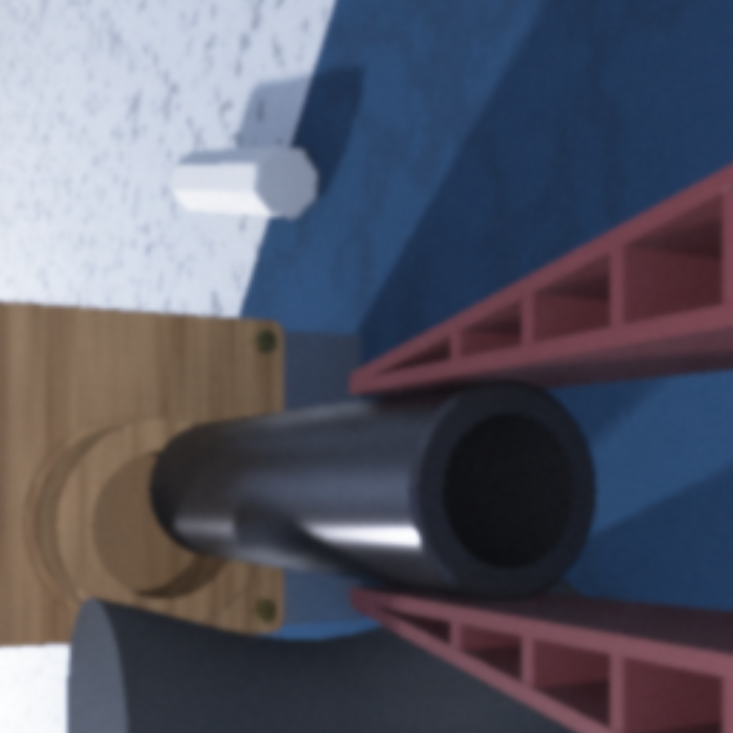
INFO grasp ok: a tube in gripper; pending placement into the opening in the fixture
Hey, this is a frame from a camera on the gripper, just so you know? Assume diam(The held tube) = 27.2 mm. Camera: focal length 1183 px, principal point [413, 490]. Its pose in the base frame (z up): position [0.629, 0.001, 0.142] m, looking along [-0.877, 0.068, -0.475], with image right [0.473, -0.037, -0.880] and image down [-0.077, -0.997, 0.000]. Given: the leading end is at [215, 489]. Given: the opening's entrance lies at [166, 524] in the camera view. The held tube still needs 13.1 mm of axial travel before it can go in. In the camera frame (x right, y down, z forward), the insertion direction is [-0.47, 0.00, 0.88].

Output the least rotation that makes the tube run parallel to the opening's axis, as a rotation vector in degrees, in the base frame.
[0, 0, 0]
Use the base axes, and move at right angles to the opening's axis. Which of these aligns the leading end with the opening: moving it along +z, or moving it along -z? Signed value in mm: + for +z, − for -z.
6.0
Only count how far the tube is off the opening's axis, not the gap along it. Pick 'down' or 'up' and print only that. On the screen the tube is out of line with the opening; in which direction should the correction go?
down
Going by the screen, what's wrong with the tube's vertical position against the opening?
It's high
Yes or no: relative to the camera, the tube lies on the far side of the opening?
Yes
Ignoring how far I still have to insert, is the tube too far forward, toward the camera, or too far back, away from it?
It's too far back.
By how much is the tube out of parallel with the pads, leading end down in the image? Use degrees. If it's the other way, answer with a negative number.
0
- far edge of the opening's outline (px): [237, 527]
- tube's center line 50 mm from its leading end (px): [314, 489]
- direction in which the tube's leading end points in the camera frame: [-0.47, 0.00, 0.88]
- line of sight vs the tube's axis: 19°
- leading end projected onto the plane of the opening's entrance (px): [194, 489]
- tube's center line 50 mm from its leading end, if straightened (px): [314, 489]
